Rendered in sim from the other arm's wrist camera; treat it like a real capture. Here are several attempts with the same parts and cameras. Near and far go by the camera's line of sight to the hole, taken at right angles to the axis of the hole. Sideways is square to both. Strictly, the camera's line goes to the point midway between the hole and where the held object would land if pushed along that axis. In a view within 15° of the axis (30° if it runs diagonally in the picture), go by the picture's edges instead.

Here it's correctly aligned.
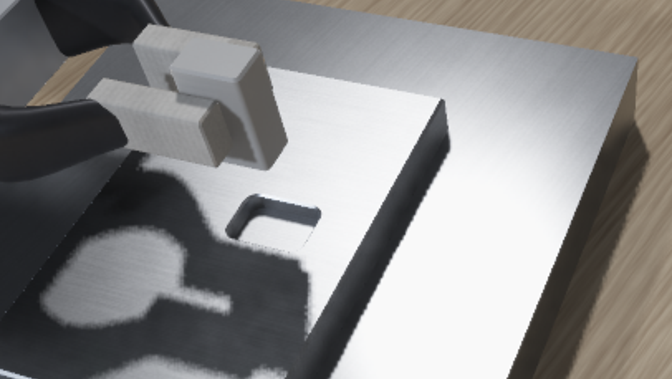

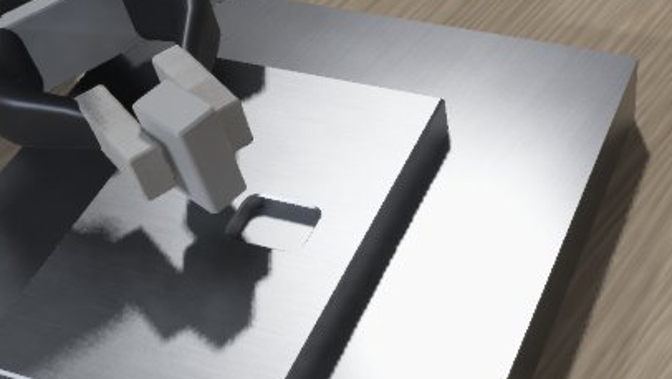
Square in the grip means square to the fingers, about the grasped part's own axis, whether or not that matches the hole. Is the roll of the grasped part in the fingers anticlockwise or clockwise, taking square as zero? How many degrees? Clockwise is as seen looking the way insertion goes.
10.5° anticlockwise
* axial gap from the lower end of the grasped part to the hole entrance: 13 mm

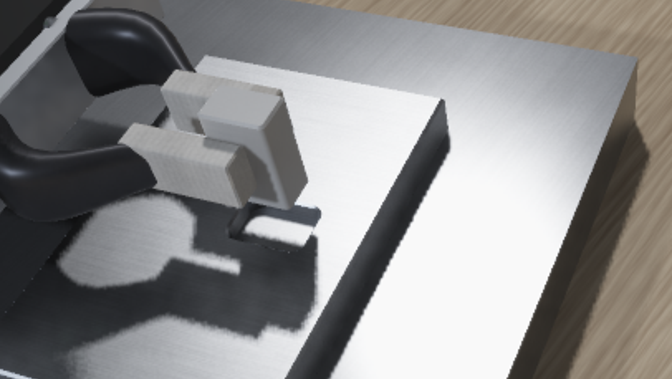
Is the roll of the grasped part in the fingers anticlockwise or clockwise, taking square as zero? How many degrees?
0.0°
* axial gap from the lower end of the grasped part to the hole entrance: 11 mm

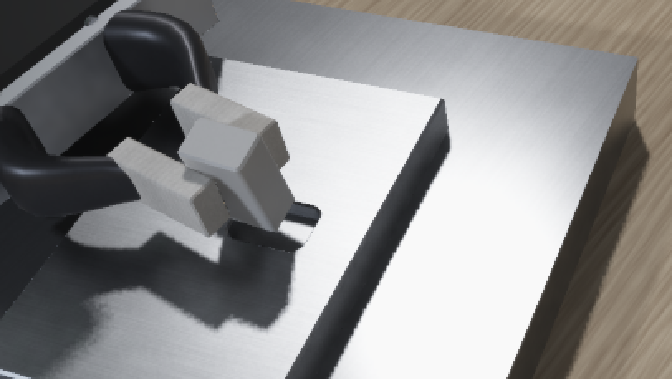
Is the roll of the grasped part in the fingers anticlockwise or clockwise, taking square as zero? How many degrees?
10.8° anticlockwise
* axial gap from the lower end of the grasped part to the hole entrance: 5 mm
